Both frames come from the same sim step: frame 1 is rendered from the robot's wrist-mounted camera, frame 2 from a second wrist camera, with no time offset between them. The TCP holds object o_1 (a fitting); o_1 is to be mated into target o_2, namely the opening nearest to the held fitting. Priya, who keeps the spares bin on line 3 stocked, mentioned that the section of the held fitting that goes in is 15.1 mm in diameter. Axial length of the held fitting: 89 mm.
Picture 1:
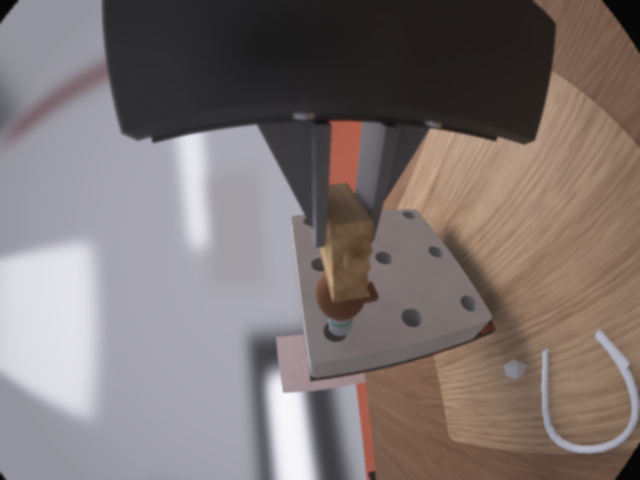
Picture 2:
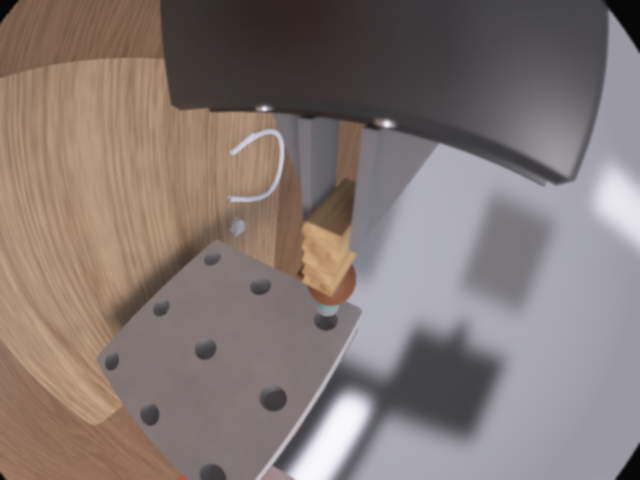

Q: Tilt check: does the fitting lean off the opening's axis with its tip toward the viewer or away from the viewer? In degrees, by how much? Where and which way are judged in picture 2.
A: 5° away
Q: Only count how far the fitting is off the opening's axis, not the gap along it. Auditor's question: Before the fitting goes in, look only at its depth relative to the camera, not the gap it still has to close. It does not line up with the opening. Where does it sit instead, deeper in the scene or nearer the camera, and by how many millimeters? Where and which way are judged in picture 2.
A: Deeper in the scene, 3.9 mm
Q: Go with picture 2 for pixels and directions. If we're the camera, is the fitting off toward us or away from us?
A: away from us
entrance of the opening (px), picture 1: (335, 331)
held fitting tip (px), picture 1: (340, 326)
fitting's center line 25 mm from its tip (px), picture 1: (341, 302)
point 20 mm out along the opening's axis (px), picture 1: (338, 316)
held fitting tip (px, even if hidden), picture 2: (327, 306)
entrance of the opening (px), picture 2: (325, 320)
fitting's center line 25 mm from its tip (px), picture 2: (330, 288)
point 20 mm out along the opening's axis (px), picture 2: (327, 305)
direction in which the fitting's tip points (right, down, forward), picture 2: [-0.02, 0.65, 0.76]
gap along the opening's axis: 12.3 mm
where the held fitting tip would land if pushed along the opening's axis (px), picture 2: (326, 315)
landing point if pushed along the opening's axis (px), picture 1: (338, 335)
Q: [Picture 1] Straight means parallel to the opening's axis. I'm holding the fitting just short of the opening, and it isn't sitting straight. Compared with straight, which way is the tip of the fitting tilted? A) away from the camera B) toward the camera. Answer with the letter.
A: B
